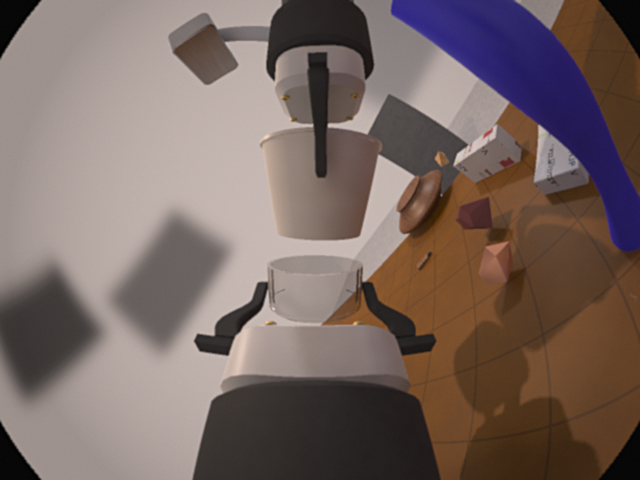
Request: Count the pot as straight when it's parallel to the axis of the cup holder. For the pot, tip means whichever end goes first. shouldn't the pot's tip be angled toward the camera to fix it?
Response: yes
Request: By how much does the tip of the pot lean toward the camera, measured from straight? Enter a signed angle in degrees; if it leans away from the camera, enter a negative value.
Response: -5°
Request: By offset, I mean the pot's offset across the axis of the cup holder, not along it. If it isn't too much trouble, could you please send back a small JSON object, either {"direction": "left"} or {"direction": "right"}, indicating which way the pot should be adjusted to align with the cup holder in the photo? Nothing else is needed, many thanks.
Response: {"direction": "left"}
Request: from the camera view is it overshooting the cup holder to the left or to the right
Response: to the right
